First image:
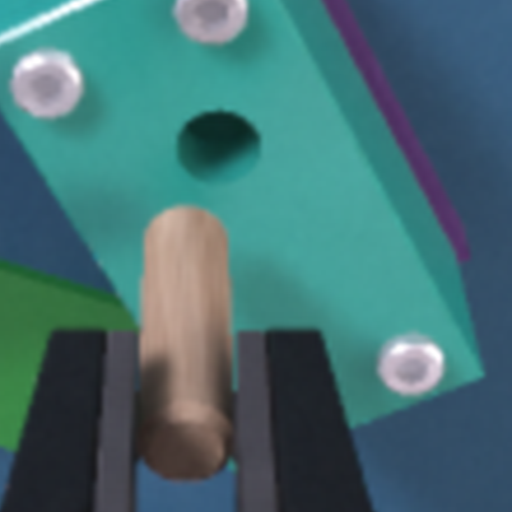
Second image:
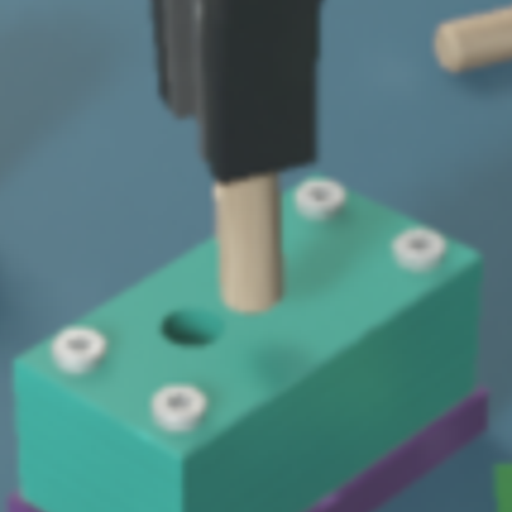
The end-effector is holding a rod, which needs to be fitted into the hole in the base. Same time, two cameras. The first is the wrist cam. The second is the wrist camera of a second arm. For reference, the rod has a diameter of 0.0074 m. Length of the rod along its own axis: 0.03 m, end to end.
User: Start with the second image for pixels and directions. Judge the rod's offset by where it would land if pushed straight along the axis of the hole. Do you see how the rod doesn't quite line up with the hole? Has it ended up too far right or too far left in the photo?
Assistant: It's ended up too far right.
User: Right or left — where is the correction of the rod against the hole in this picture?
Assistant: Left
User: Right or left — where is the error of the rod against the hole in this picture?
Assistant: Right
